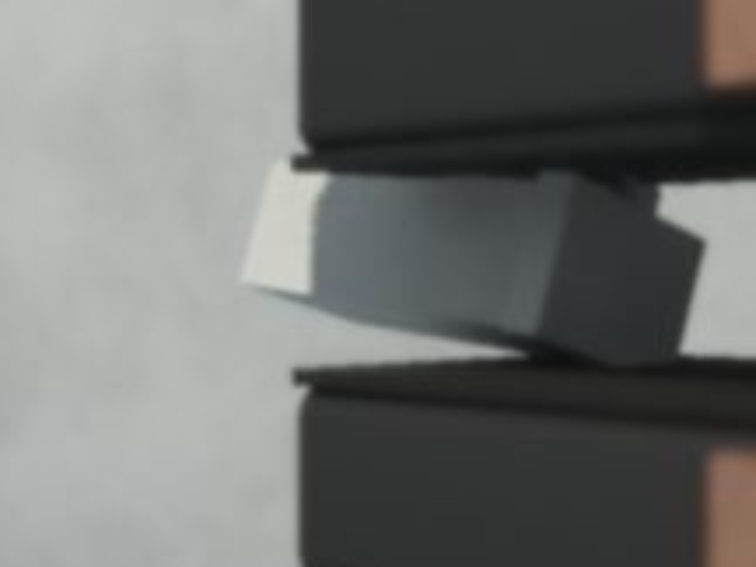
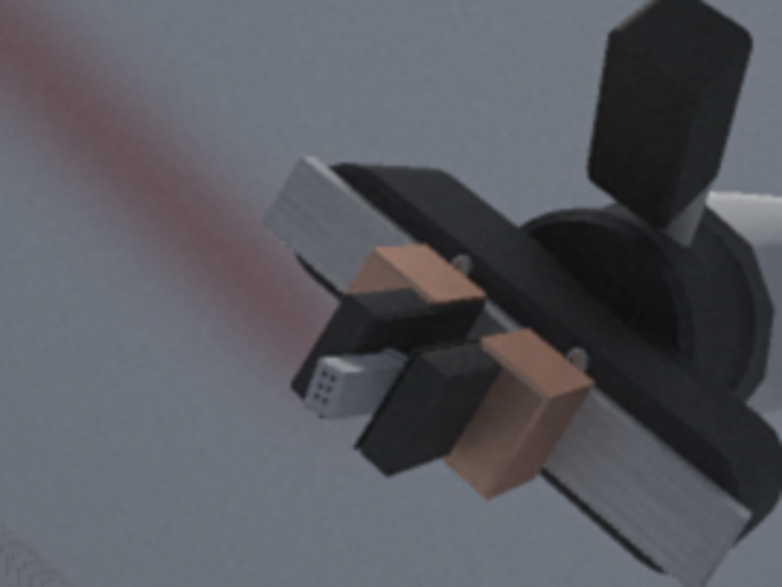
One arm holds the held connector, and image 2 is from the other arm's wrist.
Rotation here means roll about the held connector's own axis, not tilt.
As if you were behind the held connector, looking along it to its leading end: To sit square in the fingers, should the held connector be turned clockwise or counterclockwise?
counterclockwise
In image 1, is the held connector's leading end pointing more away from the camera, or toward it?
away
